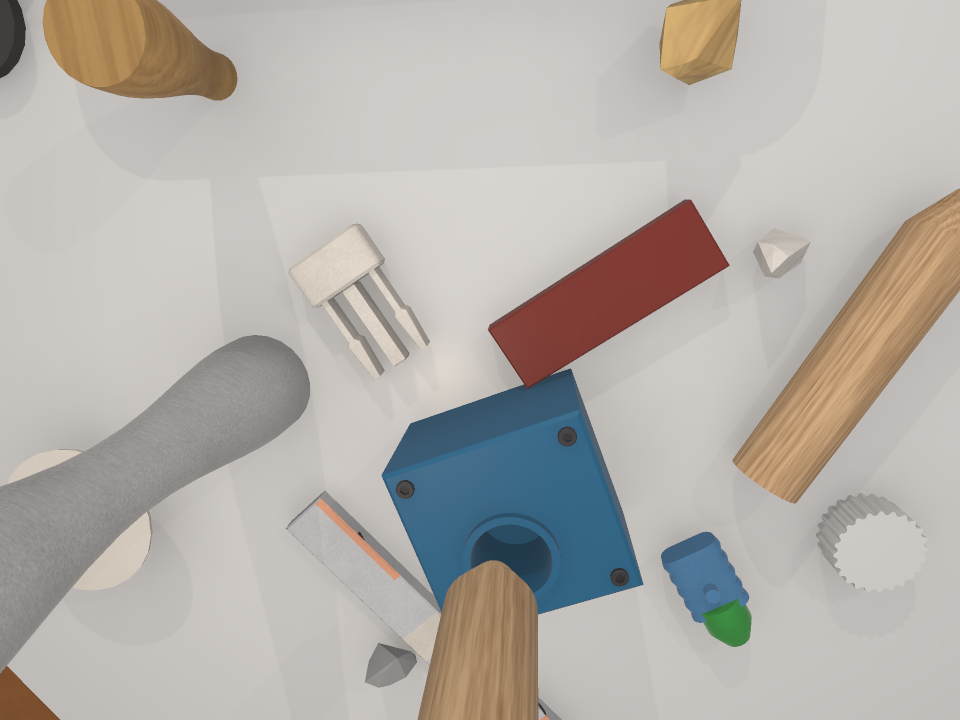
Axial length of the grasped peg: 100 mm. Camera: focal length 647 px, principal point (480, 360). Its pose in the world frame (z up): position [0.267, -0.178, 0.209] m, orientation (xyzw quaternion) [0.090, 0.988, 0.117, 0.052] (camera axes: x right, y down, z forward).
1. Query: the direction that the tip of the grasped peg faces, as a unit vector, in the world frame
[0.00, 0.00, -1.00]

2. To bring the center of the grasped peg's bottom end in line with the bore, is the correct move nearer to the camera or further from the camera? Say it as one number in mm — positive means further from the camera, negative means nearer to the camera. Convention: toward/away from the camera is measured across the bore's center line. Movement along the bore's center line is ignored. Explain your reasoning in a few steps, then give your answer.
Tip at (493, 577), bore at (511, 561)
Gap along the axis ≈ 14.2 mm
Pushed straight in, it lands at (497, 548)
Its miss has a component of 11.7 px nearer to the camera
Scale that way ≈ 3.21 px/mm
Offset = 11.7 / 3.21 = 3.6 mm
=> 3.6

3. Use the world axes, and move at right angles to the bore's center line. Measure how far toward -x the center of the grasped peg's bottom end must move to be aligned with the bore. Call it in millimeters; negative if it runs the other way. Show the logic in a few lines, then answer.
Move to the right ≈ 4.2 mm, along [-0.97, 0.26, 0.00]
Move further from the camera ≈ 3.6 mm, along [0.26, 0.97, 0.00]
x: 4.2 × -0.97 + 3.6 × 0.26 = -3.1 mm
=> 3.1

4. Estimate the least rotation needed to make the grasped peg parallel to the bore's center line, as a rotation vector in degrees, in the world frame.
[0, 0, 0]

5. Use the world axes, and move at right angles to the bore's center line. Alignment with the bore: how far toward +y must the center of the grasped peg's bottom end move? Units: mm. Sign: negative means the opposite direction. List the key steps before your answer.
Move to the right ≈ 4.2 mm, along [-0.97, 0.26, 0.00]
Move further from the camera ≈ 3.6 mm, along [0.26, 0.97, 0.00]
y: 4.2 × 0.26 + 3.6 × 0.97 = 4.6 mm
=> 4.6

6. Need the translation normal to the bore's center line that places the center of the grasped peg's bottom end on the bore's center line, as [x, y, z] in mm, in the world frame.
[-3.2, 4.6, 0.0]

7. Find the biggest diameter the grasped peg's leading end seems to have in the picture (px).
38

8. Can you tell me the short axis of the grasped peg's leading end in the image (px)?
34

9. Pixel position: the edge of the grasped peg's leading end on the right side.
(513, 579)

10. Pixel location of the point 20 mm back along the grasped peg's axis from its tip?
(488, 627)

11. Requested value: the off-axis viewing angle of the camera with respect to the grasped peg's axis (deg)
33

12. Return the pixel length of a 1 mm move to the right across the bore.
3.6

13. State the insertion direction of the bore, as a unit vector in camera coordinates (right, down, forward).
[0.08, -0.24, 0.97]

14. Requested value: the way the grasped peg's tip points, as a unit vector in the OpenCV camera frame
[0.08, -0.24, 0.97]
